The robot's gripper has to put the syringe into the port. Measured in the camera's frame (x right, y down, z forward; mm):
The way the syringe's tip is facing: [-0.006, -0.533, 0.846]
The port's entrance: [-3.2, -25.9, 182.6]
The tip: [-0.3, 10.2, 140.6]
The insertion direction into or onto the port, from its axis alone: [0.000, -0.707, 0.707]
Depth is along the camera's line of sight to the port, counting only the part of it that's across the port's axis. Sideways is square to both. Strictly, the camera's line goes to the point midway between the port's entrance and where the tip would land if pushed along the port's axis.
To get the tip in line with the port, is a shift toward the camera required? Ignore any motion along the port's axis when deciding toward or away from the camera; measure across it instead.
No

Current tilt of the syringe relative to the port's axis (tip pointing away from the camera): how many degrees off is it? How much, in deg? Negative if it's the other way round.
13

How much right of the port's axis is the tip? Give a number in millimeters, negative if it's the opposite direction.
2.8
